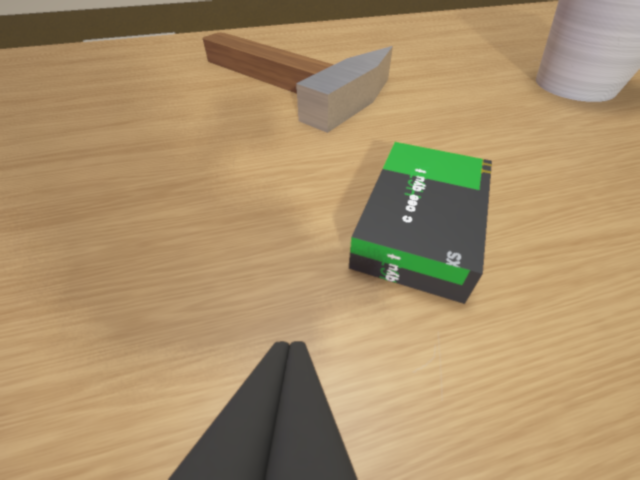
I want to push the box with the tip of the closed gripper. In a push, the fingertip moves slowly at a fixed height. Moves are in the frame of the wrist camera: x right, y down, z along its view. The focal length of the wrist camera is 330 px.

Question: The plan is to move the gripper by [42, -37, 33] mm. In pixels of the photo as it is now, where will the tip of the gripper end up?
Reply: [394, 241]

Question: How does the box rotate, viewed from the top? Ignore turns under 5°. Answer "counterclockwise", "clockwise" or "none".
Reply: none

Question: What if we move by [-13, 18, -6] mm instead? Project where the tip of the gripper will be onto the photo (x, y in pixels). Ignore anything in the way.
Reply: [248, 416]

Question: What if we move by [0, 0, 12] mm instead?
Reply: [293, 341]
